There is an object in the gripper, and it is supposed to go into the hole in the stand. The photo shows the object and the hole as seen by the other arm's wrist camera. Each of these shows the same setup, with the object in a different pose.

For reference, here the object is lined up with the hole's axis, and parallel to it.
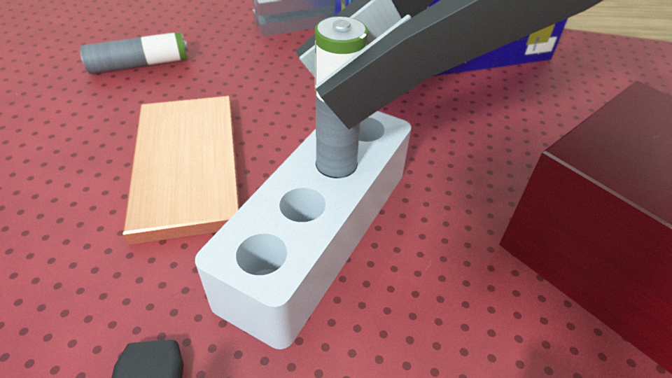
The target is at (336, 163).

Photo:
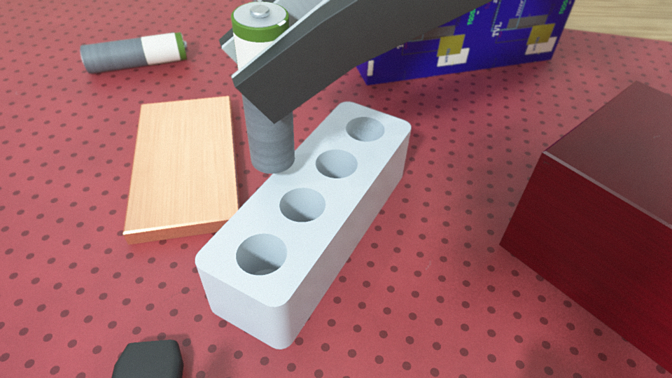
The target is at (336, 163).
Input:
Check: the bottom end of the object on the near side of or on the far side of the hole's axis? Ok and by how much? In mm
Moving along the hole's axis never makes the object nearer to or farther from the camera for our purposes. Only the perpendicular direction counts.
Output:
Near side, 4.3 mm
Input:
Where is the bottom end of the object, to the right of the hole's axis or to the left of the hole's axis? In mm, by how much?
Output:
Left, 21.4 mm
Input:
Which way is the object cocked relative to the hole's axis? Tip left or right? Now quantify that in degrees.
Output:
0°
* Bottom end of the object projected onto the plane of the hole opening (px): (274, 173)

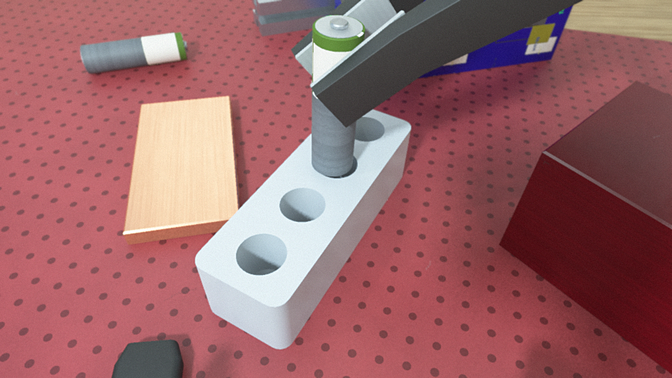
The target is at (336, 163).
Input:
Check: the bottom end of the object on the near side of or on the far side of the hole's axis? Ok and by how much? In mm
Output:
Near side, 0.5 mm
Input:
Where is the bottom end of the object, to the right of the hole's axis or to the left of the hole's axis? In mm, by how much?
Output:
Left, 1.6 mm
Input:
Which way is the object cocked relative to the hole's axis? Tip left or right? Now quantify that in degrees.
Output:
Left, 1°
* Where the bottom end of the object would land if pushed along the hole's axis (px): (331, 164)

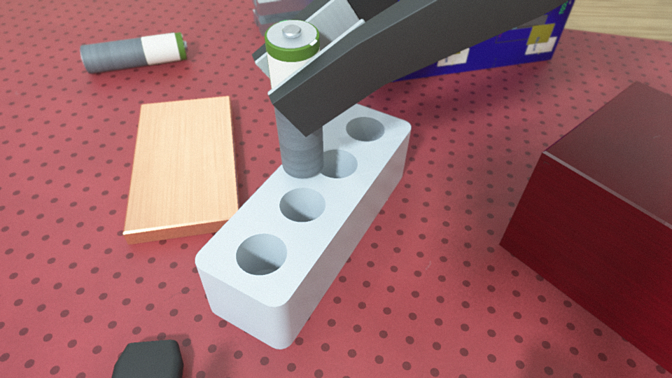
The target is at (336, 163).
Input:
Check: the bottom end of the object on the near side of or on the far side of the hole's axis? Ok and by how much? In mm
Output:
Near side, 1.6 mm
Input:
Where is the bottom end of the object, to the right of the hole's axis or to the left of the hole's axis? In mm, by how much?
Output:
Left, 11.6 mm
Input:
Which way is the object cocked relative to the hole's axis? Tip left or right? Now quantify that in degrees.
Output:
Right, 2°
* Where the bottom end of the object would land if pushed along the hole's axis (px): (303, 166)

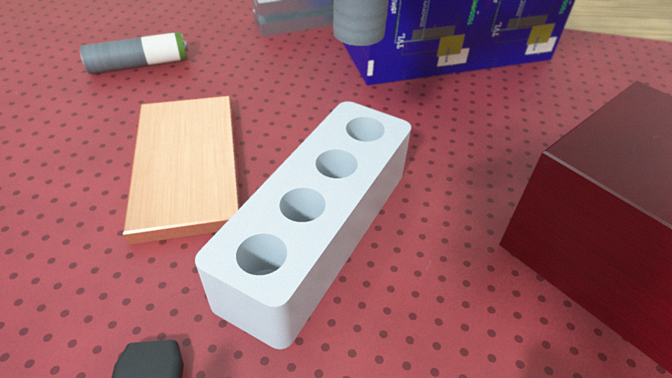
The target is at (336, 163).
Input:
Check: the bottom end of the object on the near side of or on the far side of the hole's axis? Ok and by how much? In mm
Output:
Far side, 2.6 mm
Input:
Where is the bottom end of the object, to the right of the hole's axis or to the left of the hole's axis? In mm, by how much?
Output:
Right, 4.8 mm
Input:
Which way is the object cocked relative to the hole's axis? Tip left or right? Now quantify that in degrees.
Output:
0°
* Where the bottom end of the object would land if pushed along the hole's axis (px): (350, 159)
